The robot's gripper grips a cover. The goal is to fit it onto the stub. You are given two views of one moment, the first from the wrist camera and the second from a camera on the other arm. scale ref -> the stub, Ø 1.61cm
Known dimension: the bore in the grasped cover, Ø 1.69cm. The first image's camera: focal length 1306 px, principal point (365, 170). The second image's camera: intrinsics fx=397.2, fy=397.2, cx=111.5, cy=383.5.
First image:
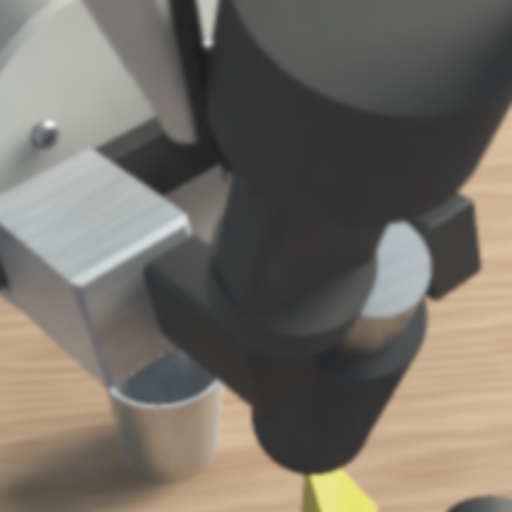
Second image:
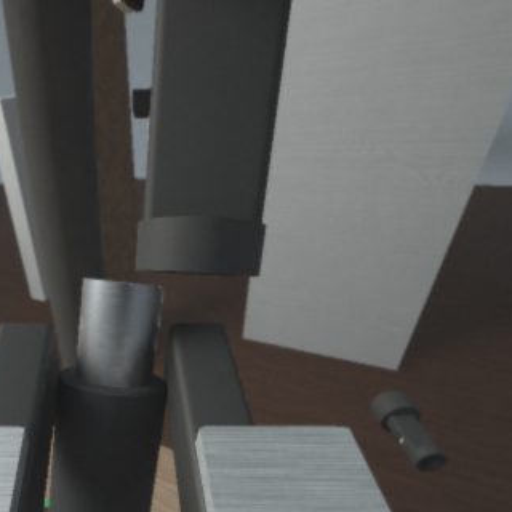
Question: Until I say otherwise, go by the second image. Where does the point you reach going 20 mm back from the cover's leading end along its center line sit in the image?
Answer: (207, 153)
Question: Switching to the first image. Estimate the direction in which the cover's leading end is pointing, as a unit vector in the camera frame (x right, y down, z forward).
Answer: [-0.19, 0.48, 0.86]
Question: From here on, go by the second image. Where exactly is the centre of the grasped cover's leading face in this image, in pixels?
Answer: (195, 274)
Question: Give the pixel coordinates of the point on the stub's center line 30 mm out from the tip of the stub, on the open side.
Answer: (143, 109)
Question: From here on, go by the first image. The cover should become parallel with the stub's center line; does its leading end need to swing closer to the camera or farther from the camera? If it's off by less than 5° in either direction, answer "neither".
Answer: neither
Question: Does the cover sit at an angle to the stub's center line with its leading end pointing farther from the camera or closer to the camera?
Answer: closer
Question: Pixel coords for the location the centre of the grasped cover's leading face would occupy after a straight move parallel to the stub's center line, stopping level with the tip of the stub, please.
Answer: (284, 289)
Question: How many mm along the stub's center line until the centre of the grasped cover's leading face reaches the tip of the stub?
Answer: 3.0 mm
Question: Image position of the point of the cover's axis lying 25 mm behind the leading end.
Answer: (315, 197)
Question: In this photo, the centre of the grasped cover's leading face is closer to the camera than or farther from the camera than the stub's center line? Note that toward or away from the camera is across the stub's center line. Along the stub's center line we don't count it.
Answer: closer
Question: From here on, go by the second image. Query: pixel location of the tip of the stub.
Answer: (124, 282)
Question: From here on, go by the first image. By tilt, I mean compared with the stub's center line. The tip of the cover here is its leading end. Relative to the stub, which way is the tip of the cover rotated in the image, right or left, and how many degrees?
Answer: Left, 2 degrees
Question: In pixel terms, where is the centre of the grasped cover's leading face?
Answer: (286, 281)
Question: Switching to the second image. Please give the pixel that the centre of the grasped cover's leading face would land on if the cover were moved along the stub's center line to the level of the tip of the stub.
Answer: (193, 290)
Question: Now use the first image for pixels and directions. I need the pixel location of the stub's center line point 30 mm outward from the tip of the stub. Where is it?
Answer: (413, 170)
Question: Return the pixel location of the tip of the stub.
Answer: (375, 263)
